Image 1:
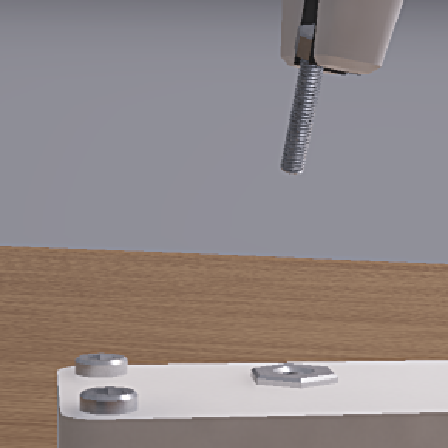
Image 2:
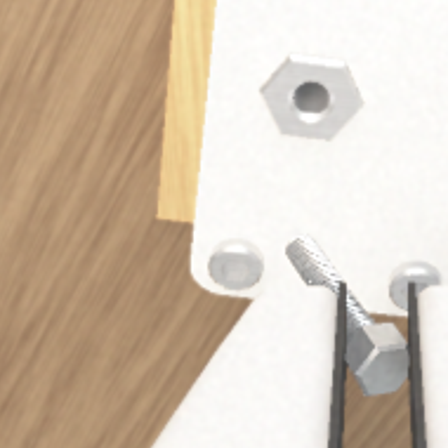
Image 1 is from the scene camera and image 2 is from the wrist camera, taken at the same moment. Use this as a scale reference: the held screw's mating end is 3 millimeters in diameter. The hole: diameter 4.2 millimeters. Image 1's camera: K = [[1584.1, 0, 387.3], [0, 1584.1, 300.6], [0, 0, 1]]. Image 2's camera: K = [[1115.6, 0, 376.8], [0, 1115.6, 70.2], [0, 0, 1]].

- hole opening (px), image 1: (294, 370)
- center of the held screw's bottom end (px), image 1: (291, 169)
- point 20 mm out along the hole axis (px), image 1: (297, 214)
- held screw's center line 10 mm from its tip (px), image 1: (305, 96)
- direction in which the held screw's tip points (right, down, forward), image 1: [-0.21, 0.84, 0.50]
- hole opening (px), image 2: (311, 100)
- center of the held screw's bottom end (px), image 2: (299, 246)
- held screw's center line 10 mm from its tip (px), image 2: (343, 309)
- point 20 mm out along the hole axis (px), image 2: (301, 203)
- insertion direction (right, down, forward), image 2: [-0.01, -0.46, 0.89]
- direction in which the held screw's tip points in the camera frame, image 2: [-0.42, -0.39, 0.82]
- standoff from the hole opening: 25.7 mm
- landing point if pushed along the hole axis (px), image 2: (312, 107)
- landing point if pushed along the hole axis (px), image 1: (287, 371)
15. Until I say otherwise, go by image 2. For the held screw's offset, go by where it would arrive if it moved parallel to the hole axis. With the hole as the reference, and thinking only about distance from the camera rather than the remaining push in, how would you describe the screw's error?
Further from the camera than the target
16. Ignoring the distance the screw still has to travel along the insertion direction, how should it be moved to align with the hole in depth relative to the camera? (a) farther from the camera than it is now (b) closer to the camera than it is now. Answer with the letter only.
b
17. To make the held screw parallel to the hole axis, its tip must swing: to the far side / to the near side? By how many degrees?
5 degrees to the near side
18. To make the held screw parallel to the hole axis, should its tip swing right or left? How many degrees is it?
24 degrees right
